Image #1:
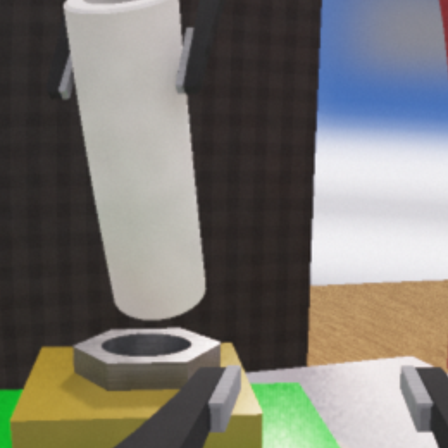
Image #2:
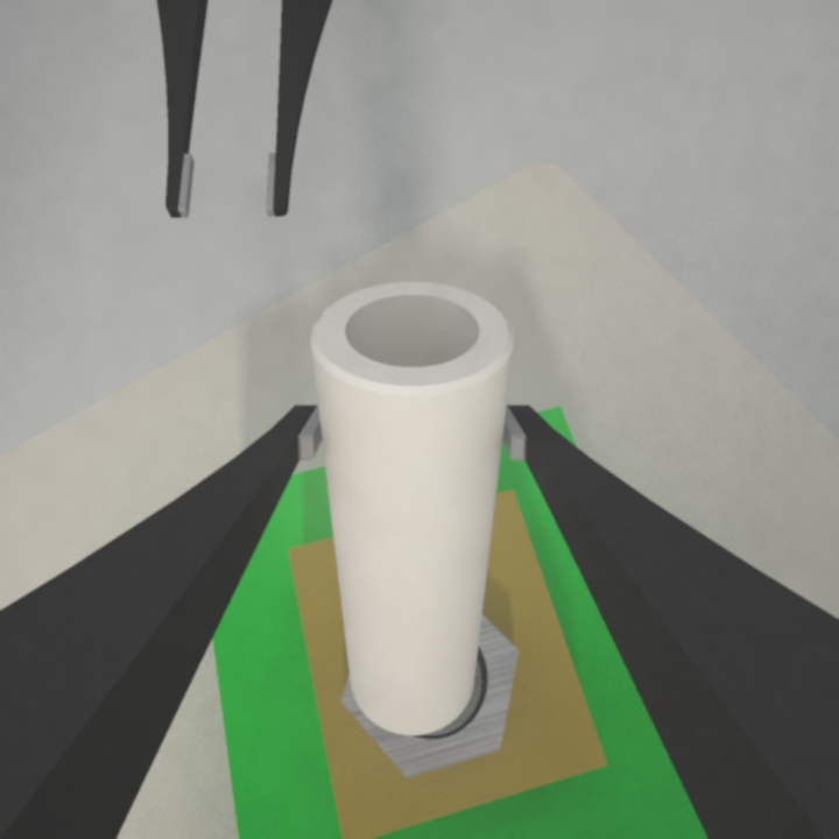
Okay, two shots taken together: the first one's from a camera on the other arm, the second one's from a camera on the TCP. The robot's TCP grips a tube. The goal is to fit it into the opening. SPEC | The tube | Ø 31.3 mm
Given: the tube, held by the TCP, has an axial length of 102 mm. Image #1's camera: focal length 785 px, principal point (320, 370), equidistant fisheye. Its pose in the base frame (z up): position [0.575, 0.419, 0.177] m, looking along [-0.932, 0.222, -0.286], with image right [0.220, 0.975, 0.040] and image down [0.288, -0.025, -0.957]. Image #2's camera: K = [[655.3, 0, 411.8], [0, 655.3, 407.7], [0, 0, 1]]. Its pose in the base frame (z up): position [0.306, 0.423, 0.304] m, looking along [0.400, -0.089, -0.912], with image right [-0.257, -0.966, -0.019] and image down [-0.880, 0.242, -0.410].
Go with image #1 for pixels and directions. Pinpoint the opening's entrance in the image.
(146, 344)
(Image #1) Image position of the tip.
(159, 290)
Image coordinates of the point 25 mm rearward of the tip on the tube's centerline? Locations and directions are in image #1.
(150, 228)
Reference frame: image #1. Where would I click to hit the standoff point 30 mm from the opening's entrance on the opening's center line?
(145, 258)
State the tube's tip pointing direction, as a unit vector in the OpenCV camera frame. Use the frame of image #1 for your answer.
[0.00, 0.73, 0.68]
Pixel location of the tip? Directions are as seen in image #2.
(412, 672)
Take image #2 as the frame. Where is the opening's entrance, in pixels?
(431, 676)
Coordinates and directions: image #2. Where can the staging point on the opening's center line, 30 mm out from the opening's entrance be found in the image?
(432, 671)
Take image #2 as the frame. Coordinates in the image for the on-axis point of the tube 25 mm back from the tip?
(412, 615)
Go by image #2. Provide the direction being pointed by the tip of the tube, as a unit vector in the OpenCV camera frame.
[0.00, 0.77, 0.63]
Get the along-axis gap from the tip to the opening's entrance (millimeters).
19.1
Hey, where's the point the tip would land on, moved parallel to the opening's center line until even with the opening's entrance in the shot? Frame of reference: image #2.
(413, 675)
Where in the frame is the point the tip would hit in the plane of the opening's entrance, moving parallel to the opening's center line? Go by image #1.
(160, 345)
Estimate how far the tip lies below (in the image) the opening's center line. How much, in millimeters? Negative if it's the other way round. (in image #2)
-0.2
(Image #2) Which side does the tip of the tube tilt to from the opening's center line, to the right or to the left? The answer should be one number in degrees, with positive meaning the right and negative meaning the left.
-1
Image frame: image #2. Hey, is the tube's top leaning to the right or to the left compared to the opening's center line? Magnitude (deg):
1° right
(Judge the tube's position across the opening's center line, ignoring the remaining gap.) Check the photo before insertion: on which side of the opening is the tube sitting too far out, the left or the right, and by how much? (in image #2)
The left, 4.9 mm
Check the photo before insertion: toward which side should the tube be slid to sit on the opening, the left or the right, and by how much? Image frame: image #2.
The right, 4.9 mm
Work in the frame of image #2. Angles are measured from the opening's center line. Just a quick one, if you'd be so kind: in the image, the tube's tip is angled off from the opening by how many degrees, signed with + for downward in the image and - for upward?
+26°
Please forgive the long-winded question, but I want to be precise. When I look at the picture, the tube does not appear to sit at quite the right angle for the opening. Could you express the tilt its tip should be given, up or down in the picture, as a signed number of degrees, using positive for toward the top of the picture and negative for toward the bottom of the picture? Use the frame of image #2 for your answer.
+26°
